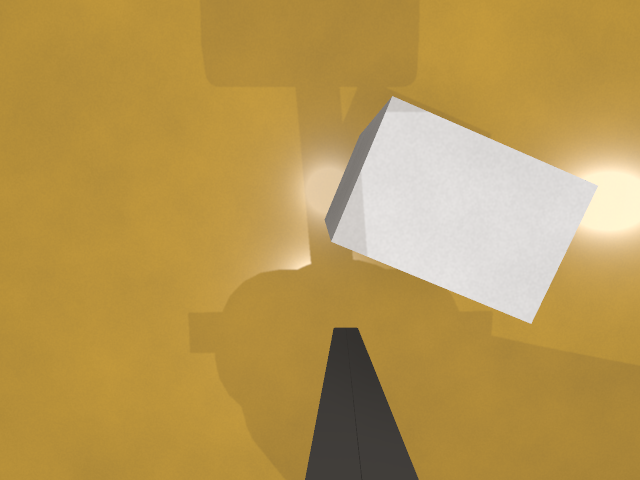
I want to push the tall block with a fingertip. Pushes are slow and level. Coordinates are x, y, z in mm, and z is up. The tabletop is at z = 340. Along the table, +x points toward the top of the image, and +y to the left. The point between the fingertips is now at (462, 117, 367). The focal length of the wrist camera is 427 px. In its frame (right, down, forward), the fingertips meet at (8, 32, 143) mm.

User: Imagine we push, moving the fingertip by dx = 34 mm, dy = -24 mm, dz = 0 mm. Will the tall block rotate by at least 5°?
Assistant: Yes.

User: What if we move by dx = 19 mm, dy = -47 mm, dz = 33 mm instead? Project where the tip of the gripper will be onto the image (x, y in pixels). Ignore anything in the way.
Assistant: (540, 306)

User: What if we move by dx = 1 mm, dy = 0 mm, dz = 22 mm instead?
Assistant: (350, 357)

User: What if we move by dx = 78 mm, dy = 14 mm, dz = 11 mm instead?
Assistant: (302, 89)
